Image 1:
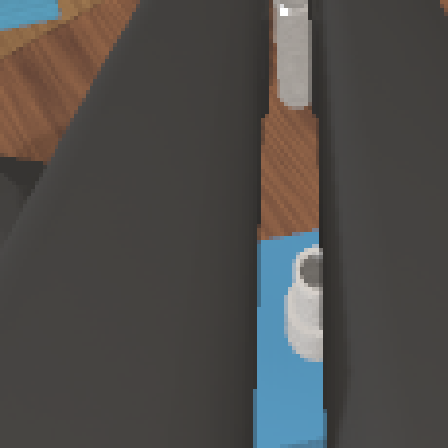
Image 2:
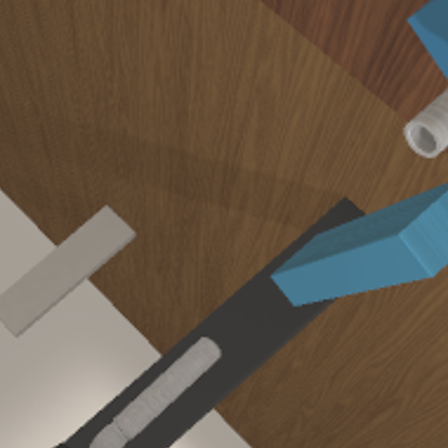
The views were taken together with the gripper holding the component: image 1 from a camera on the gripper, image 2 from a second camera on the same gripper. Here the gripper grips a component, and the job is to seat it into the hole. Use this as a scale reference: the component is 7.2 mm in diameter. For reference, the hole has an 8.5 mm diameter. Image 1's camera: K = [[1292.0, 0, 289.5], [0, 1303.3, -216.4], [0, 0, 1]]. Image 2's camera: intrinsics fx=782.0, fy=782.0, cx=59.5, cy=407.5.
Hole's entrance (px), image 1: (318, 269)
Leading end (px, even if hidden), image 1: (297, 92)
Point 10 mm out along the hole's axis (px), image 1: (318, 251)
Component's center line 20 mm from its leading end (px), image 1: (295, 37)
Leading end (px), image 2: (212, 345)
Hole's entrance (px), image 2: (422, 139)
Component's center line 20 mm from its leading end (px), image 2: (158, 395)
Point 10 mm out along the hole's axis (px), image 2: (395, 162)
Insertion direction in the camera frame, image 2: [0.75, -0.65, 0.07]
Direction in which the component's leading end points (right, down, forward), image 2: [0.74, -0.67, 0.10]
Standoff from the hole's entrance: 80.9 mm
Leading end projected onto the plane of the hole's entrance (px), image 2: (431, 153)
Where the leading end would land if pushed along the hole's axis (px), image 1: (298, 273)
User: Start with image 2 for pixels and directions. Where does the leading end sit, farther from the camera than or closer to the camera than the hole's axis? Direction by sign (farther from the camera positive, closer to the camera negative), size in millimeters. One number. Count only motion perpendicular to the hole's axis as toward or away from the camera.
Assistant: 1.1
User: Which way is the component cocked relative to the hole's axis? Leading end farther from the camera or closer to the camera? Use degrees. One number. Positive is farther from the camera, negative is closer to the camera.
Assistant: 2
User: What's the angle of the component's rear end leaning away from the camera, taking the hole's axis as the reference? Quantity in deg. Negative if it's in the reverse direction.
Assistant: -2
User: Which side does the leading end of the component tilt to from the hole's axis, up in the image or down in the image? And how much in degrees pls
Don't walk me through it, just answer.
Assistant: 1° up
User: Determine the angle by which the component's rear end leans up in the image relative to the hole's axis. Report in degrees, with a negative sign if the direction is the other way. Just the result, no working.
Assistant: -1
